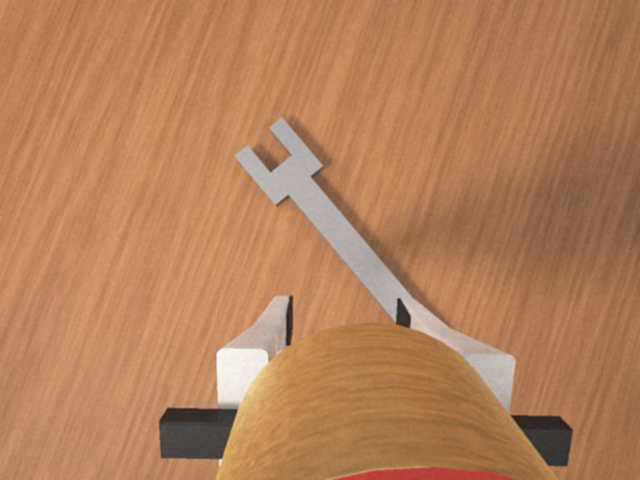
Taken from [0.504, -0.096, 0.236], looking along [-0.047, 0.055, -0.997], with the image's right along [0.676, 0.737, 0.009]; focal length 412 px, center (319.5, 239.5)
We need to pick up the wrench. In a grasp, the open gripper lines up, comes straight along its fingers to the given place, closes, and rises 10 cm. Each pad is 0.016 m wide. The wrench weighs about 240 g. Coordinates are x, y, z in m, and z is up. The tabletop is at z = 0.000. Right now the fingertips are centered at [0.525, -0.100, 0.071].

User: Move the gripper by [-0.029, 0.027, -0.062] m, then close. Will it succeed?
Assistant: No

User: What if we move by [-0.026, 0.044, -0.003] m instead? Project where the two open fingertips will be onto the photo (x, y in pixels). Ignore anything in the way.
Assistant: [329, 193] and [428, 196]
